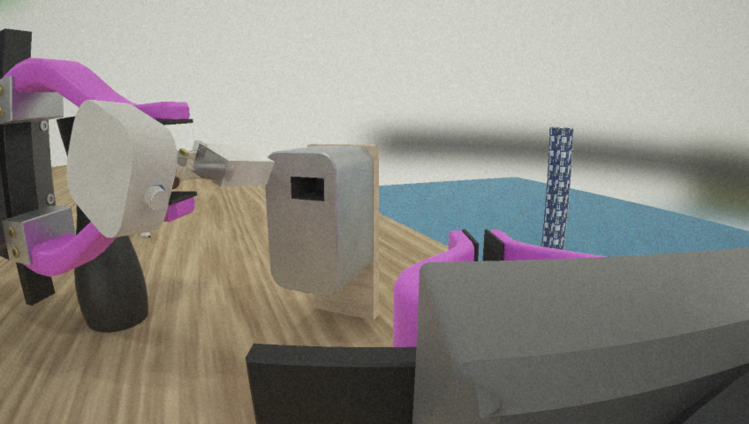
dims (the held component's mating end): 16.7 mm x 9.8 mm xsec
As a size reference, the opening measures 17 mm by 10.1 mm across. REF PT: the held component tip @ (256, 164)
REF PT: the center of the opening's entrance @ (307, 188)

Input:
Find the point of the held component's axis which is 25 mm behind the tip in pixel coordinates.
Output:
(210, 164)
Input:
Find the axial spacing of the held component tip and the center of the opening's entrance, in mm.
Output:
22.6
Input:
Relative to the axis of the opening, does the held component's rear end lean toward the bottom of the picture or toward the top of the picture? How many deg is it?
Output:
7.0° up
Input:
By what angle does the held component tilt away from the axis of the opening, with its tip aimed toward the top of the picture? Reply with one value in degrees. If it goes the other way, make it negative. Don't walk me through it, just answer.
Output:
-7.0
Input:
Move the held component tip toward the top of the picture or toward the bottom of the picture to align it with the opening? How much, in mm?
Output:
14.4 mm down
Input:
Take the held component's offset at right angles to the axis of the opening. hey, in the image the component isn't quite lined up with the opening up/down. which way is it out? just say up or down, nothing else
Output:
up
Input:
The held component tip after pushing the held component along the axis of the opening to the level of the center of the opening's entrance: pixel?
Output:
(288, 159)
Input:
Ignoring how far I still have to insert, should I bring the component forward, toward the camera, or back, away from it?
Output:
I should bring it forward.
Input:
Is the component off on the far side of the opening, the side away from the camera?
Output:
Yes
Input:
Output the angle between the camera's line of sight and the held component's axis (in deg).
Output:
41.0
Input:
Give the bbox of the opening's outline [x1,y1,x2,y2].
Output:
[290, 176, 324, 201]
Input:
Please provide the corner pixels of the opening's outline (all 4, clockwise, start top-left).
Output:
(290, 176), (323, 178), (324, 201), (291, 198)
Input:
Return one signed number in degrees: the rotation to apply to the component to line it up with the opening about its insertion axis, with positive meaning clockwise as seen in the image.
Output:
-21.7
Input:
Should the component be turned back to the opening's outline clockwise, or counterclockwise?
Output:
counterclockwise
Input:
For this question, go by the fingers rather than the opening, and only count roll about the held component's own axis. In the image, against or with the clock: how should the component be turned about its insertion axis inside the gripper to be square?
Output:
against the clock
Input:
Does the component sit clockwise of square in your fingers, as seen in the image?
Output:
Yes
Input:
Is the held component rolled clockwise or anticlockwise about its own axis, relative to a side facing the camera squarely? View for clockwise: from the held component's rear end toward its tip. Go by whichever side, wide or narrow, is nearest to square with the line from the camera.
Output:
clockwise
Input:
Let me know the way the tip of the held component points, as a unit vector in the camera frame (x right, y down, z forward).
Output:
[0.41, -0.09, 0.91]
